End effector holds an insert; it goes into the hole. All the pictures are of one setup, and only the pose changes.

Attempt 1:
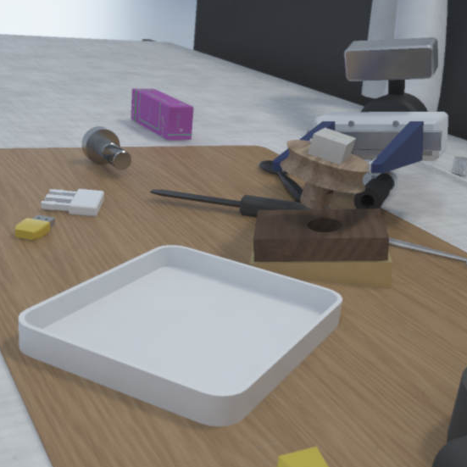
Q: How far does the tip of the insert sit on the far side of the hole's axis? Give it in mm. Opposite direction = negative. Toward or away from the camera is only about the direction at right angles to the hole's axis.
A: 2.6
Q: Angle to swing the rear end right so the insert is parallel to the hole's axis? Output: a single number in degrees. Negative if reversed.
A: -17
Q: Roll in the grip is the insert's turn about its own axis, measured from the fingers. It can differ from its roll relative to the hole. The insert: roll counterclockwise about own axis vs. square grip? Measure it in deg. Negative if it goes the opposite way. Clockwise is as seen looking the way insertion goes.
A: 4
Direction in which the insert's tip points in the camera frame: [-0.26, 0.88, 0.40]

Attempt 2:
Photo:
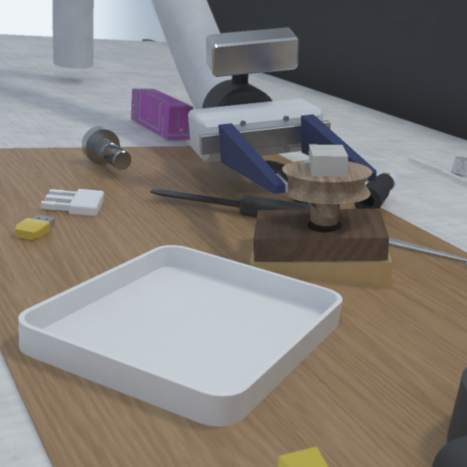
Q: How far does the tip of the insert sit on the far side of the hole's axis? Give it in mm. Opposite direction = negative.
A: 0.8
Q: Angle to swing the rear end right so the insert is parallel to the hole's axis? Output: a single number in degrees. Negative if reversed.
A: -3
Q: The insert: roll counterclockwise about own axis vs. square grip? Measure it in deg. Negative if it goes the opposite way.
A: -16
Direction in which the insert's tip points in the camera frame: [-0.02, 0.91, 0.40]
